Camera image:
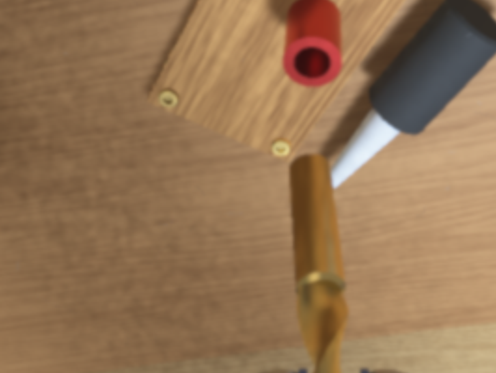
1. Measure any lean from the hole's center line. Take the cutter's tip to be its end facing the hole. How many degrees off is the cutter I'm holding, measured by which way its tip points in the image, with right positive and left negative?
-5°
